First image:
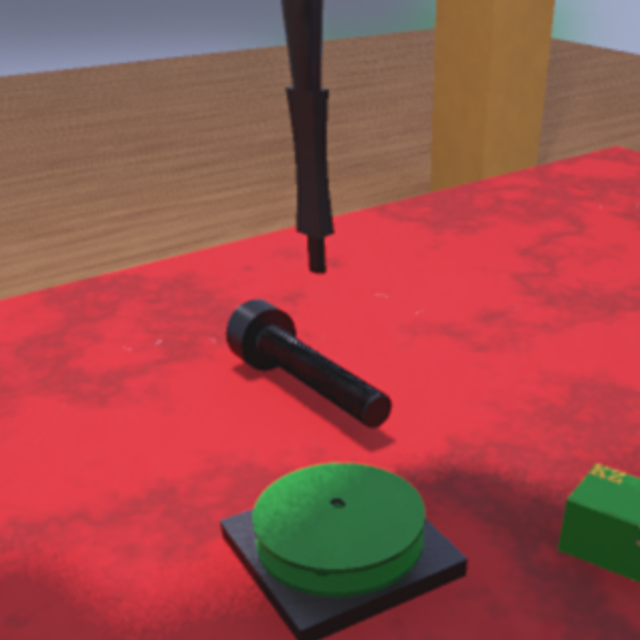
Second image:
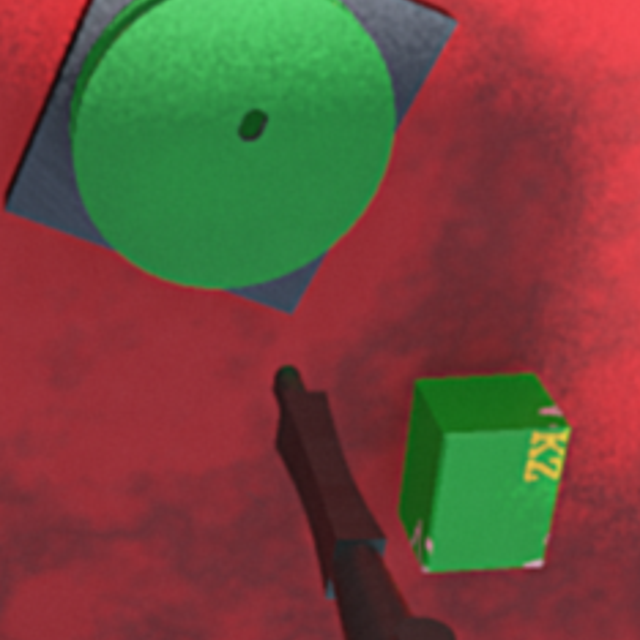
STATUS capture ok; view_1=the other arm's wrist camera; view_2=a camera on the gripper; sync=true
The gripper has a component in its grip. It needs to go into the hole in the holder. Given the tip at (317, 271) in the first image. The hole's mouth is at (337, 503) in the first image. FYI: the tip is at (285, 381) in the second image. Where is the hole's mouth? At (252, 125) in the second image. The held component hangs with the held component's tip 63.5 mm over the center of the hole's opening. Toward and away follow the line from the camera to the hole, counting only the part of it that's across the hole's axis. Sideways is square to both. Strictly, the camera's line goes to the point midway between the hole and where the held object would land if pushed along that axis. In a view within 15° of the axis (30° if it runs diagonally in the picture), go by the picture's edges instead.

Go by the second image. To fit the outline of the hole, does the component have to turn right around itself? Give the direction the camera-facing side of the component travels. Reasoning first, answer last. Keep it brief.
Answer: Across its tip, its midline runs from (272, 381) to (298, 381)
Matched to the hole, that would run from (274, 377) to (297, 385)
So it's rolled about 21° left
Answer: Yes
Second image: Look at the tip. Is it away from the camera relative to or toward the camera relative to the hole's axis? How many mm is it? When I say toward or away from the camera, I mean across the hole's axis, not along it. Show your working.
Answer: The second image: tip at (285, 381), hole at (252, 125)
The first image: tip at (317, 271), hole at (337, 503)
Let g be the gap along the axis, d the offset away from the second image's camera, and s the offset to the right in the second image
s ≈ -7.8 mm
In the second image it looks 24.3 mm out along the axis: 0.38 g + 0.92 d + 0.04 s = 24.3
In the first image it looks 46.0 mm out along the axis: 0.8 g - 0.15 d + 0.59 s = 46.0
Solving: g = 63.4 mm, d = 0.6 mm
Answer: Away, 0.6 mm
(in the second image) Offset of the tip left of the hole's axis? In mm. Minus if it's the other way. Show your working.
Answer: Tip at (285, 381), hole at (252, 125)
Gap along the axis ≈ 63.5 mm
Pushed straight in, it lands at (200, 152)
Its miss has a component of 58.9 px left
Scale that way ≈ 7.59 px/mm
Offset = 58.9 / 7.59 = 7.8 mm
Answer: 7.8
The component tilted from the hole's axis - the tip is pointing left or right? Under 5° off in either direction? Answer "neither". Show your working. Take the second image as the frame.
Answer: Tip at (285, 381)
30 mm back along its center line: (350, 554)
If it were straight, that would be at (350, 554)
The difference has a component of 0.0 px right
At about 12.07 px/mm, that's 0.0 / 12.07 = 0.0 mm
Its back end leans asin(0.0 / 30) = 0° that way
Answer: neither
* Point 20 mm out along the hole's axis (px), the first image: (334, 437)
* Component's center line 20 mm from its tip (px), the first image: (311, 163)
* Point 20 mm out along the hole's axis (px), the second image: (279, 181)
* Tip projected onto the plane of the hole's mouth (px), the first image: (332, 522)
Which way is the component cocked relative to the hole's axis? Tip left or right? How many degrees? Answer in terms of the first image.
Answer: 0°
